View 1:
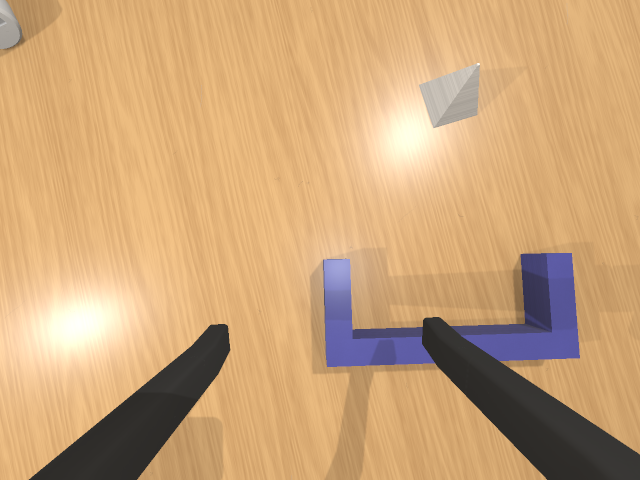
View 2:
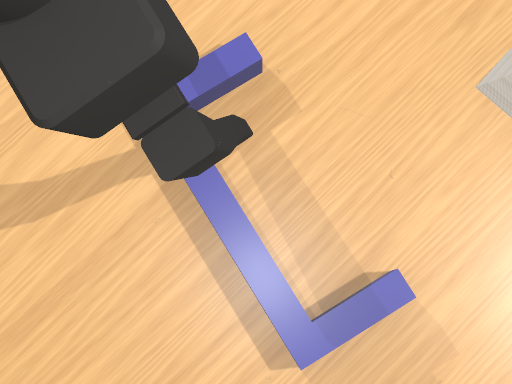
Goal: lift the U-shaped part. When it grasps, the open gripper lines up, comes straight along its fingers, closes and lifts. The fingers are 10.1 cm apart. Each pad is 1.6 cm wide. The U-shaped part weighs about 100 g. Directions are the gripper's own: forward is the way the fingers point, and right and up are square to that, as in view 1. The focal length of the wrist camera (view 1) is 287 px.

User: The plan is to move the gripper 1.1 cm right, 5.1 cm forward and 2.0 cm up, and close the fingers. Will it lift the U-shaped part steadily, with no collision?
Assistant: Yes.
